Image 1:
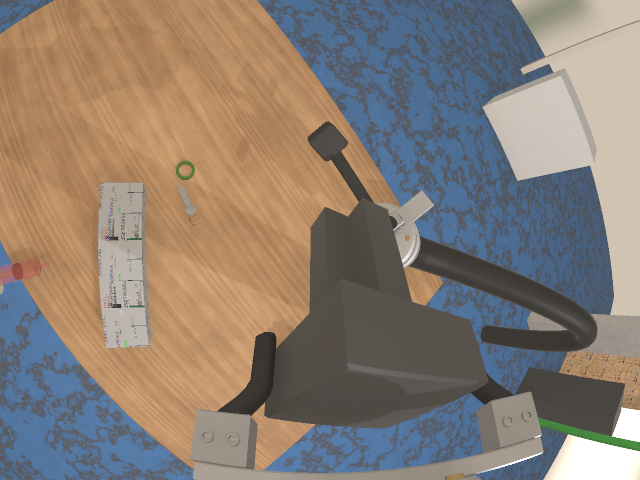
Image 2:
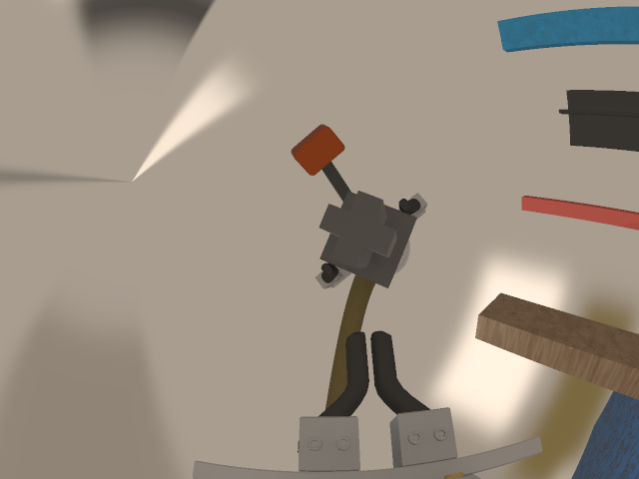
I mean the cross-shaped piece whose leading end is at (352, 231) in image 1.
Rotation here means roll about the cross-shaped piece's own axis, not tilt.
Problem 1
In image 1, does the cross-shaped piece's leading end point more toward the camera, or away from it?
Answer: Away

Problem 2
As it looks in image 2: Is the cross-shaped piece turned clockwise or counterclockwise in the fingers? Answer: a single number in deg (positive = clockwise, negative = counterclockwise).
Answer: -28

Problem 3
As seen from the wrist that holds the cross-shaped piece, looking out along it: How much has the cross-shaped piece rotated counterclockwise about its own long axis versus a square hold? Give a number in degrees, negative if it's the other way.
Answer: -28
